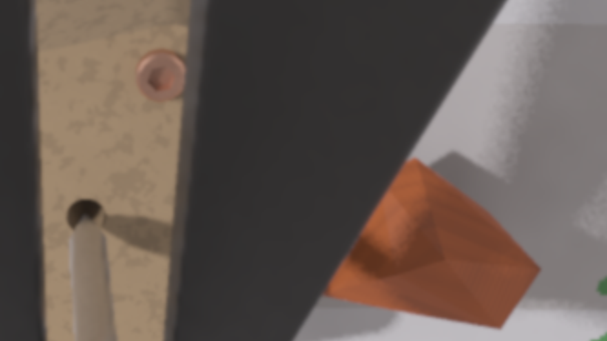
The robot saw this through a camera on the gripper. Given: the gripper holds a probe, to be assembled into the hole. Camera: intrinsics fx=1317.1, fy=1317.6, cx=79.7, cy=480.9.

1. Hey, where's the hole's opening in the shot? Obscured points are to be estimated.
(86, 216)
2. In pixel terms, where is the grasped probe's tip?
(85, 217)
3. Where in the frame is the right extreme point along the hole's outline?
(106, 216)
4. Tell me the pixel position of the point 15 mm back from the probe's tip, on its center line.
(90, 275)
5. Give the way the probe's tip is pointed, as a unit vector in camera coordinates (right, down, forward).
[-0.04, -0.62, 0.79]
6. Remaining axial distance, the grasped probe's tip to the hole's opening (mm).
0 mm
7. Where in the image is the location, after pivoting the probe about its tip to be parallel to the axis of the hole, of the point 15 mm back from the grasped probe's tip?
(86, 277)
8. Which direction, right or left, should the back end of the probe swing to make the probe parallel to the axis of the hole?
Left
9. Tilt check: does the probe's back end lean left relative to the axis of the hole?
No
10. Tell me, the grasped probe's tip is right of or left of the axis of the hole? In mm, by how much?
0 mm
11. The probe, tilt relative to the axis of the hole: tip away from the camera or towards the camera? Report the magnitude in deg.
1° away
